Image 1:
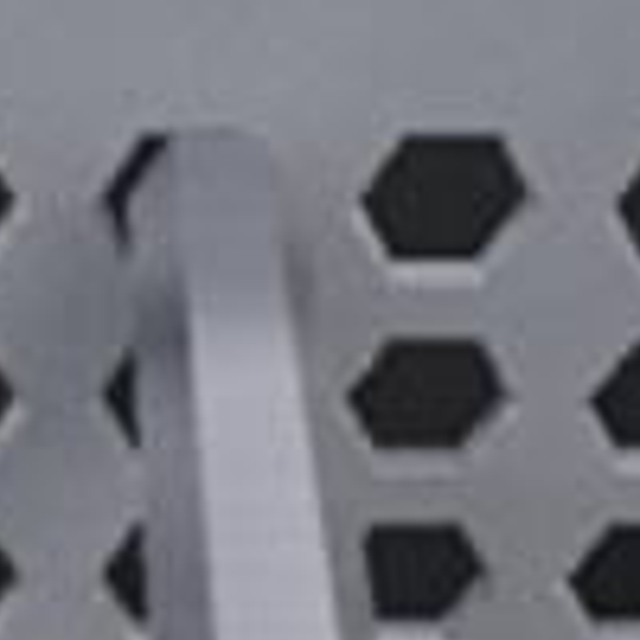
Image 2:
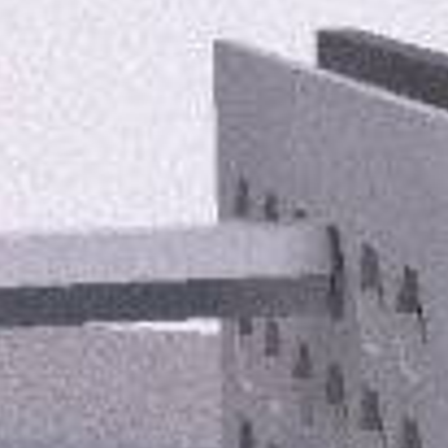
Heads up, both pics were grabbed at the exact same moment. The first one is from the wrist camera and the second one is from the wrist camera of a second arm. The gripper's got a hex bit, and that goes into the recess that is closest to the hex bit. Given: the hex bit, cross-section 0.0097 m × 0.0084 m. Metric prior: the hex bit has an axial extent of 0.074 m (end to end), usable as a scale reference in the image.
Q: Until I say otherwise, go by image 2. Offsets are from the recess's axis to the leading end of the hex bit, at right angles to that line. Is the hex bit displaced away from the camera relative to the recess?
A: No
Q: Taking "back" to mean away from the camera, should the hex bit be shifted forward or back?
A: back
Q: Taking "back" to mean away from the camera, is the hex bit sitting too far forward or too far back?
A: too far forward
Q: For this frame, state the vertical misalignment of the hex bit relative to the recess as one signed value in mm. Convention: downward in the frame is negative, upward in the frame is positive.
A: +1 mm
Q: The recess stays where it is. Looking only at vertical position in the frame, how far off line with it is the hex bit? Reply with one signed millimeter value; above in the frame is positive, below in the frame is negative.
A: +1 mm
